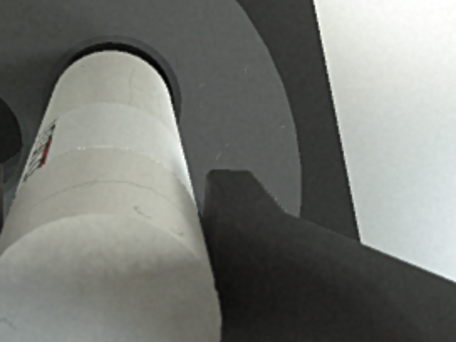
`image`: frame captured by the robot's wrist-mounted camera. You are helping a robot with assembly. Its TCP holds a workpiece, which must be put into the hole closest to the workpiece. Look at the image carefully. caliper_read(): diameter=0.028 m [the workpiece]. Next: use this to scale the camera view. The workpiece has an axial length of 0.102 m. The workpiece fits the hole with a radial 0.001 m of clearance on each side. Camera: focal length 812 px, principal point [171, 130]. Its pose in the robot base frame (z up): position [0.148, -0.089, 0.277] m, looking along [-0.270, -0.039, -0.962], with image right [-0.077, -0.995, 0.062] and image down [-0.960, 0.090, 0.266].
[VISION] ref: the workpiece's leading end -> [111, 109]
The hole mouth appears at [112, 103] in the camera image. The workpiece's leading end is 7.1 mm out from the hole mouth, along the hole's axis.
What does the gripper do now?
It's lined up and straight, so guide it straight in.
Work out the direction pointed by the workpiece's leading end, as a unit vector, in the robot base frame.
[0.00, 0.00, -1.00]
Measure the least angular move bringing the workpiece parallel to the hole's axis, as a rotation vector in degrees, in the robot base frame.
[0, 0, 0]
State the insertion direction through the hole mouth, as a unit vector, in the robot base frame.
[0.00, 0.00, -1.00]
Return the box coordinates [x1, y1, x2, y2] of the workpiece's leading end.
[57, 56, 164, 160]
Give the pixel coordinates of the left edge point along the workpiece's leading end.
[57, 110]
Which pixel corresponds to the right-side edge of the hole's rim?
[173, 103]
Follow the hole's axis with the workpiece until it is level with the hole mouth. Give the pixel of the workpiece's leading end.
[111, 102]
